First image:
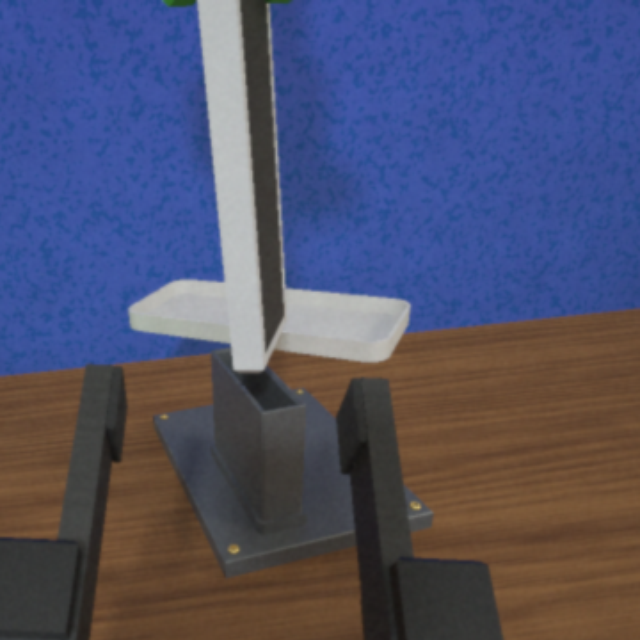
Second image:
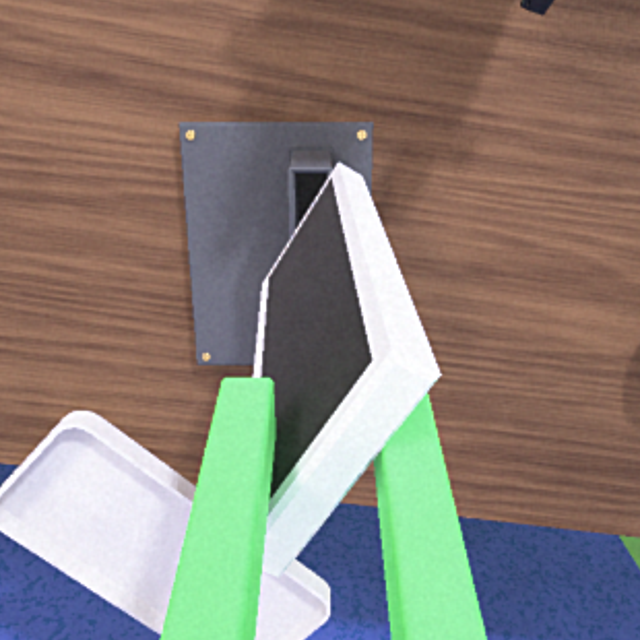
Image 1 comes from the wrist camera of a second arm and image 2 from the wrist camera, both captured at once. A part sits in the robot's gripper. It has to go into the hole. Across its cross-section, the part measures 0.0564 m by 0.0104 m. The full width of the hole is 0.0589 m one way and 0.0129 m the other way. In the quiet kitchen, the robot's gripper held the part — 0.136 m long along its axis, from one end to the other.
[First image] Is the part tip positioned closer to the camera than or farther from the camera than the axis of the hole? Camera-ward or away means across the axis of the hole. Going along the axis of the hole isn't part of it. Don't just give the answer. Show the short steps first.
The first image: leading end at x=263, y=346, hole at x=253, y=374
The second image: leading end at x=310, y=230, hole at x=311, y=245
Let g be the gap along the axis, d the offset away from the first image's camera, and s the offset to the right in the first image
s ≈ 3.7 mm
In the first image it looks 10.8 mm out along the axis: 0.91 g + 0.42 d = 10.8
In the second image it looks -5.5 mm out along the axis: 0.28 g + 0.91 d - 0.3 s = -5.5
Solving: g = 16.4 mm, d = -9.9 mm
So: Closer
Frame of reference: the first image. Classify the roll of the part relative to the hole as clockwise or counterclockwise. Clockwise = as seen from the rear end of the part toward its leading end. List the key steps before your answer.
Across its leading end, its midline runs from x=253, y=346 to x=273, y=346
Matched to the hole, that would run from x=253, y=348 to x=272, y=344
So it's rolled about 31° clockwise
So: Clockwise
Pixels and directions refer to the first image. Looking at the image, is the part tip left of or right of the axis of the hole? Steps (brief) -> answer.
Leading end at x=263, y=346, hole at x=253, y=374
Gap along the axis ≈ 16.5 mm
Pushed straight in, it lands at x=263, y=385
Its miss has a component of 9.3 px right
Scale that way ≈ 2.5 px/mm
Offset = 9.3 / 2.5 = 3.7 mm
So: Right
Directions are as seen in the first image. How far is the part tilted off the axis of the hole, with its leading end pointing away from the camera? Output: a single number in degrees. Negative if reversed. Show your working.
If it were straight, the part would be seen about 67° from end-on
It's seen about 71° from end-on
Its rear end leans 71 - 67 = 4° farther from the camera, so its leading end points closer to the camera
So: -4
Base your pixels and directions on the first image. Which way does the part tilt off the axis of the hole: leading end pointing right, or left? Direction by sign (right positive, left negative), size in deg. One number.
+4
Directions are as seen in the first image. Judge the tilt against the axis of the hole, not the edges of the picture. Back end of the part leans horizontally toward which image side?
Left
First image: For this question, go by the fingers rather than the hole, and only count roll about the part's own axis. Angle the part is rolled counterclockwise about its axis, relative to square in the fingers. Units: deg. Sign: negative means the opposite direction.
-31
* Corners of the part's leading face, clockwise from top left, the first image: x=265, y=325, x=283, y=324, x=260, y=372, x=238, y=372
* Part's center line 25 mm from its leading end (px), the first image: x=258, y=281
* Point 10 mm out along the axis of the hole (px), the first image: x=253, y=352
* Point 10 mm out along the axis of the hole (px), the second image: x=310, y=252
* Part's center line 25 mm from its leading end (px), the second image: x=312, y=255
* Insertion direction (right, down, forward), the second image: [-0.01, -0.34, 0.94]
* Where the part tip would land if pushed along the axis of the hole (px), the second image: x=311, y=220
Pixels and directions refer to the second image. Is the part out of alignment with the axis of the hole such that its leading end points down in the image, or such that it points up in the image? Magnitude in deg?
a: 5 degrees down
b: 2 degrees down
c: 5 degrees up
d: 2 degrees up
c
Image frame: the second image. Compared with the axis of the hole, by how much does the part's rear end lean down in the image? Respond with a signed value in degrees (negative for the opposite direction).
+5
